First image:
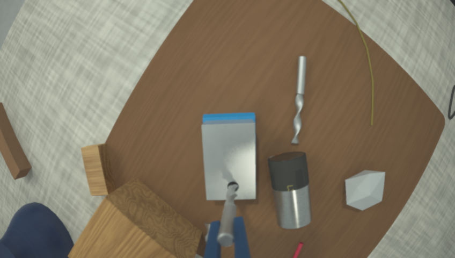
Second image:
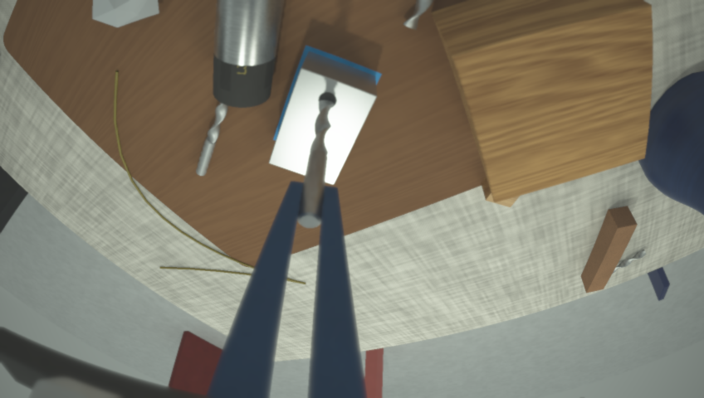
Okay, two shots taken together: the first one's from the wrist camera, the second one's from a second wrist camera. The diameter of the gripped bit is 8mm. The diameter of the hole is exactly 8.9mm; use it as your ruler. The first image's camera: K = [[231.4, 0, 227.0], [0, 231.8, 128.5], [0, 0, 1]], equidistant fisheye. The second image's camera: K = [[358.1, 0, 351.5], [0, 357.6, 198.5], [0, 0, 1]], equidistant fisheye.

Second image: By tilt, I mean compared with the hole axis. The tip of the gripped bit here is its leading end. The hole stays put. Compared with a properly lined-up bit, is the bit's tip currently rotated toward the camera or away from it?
The tip is rotated 4° toward the camera.
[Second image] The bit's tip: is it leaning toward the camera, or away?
toward
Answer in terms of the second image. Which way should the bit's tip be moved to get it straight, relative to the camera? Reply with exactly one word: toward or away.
away
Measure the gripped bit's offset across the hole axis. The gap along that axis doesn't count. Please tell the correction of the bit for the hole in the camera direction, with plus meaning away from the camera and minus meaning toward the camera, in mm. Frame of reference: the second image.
-1 mm
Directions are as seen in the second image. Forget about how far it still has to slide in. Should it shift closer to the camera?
Yes
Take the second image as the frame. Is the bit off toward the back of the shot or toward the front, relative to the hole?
Toward the back
